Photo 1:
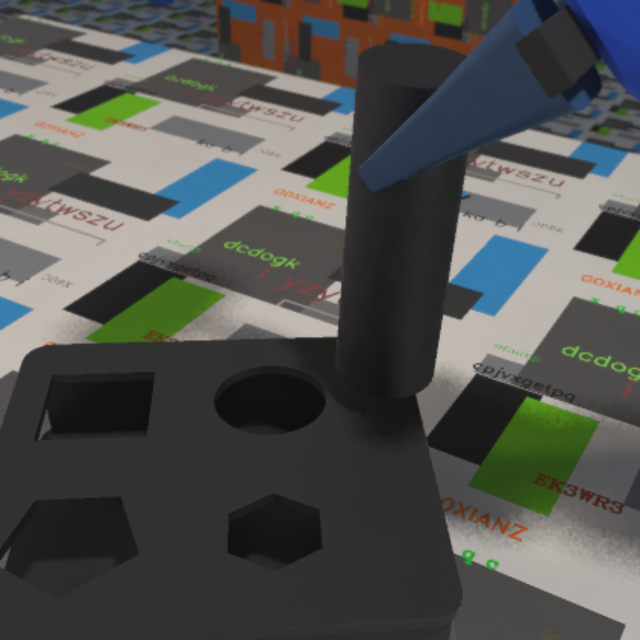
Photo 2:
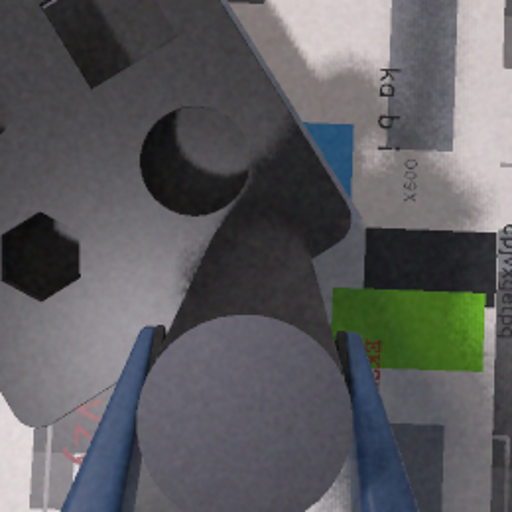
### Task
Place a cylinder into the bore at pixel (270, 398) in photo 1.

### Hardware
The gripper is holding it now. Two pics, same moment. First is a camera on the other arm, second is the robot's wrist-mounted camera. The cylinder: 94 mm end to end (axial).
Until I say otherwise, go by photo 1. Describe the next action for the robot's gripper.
Swing the cylinder's tail end 2.3° left and 2.2° away from the camera, pivoting on its leading end. Move the cylinder 34.8 mm left and 4.2 mm towards the camera. Then slide it straight in.
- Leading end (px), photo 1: [384, 366]
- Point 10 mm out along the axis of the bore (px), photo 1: [269, 372]
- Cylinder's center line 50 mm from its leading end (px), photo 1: [401, 223]
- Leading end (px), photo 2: [258, 260]
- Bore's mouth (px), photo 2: [195, 160]
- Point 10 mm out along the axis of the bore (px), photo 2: [191, 161]
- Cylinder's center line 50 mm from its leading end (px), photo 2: [253, 317]
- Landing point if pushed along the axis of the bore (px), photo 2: [258, 254]
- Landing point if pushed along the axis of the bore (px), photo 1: [383, 391]
